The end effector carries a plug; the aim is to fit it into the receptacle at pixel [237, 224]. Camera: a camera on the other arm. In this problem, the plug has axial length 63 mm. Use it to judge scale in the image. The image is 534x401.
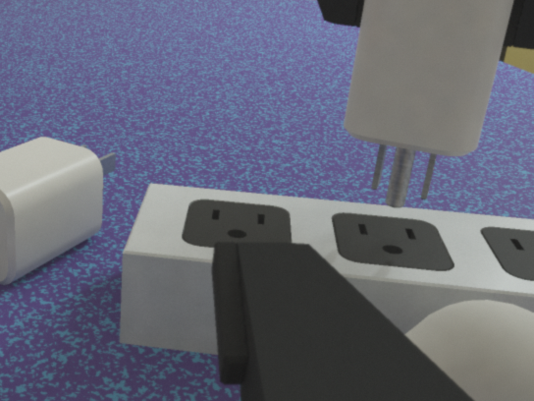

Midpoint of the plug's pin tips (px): [397, 197]
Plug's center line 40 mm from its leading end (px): [429, 45]
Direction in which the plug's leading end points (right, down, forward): [-0.06, 0.92, 0.39]
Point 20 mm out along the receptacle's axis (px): [244, 155]
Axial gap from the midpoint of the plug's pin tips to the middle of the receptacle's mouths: 11.9 mm
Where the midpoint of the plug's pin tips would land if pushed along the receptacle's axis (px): [389, 238]
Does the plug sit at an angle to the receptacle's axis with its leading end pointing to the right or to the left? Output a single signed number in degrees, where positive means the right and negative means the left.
-1
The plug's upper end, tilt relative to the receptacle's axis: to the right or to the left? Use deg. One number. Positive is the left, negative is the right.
-1
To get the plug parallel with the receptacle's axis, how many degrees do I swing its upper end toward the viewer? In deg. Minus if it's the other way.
1
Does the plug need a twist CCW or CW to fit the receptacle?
It needs a 16° twist CCW.
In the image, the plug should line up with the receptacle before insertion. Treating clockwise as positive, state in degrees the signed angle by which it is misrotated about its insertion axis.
+16°
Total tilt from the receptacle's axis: 1°
